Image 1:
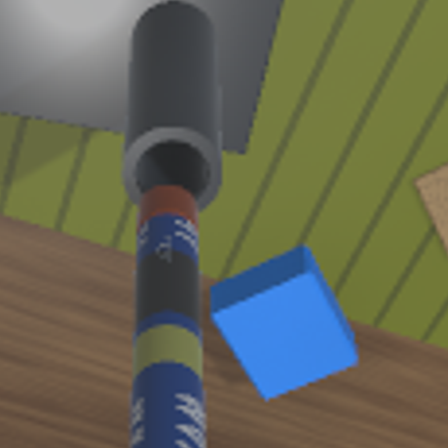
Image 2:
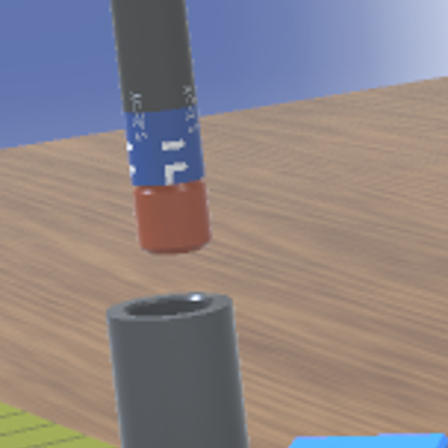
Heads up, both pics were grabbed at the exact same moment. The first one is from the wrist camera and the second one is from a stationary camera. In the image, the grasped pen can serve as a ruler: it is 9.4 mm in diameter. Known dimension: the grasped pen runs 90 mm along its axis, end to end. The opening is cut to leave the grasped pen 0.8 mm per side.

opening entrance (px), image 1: [172, 174]
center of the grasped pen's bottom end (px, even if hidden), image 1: [167, 208]
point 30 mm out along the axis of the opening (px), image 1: [170, 284]
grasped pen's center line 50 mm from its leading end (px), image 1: [167, 423]
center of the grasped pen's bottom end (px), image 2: [176, 249]
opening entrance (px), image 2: [168, 306]
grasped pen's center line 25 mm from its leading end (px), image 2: [153, 54]
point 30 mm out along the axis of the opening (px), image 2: [141, 72]
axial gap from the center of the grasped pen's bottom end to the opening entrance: 6.9 mm
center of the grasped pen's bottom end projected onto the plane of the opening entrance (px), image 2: [182, 303]
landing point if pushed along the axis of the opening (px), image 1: [167, 185]

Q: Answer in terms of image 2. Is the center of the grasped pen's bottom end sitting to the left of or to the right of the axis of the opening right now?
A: right

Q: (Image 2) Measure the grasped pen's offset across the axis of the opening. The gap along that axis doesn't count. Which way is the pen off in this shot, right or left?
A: It's off to the right.

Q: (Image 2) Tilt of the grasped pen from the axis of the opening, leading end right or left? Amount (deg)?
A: 0 degrees
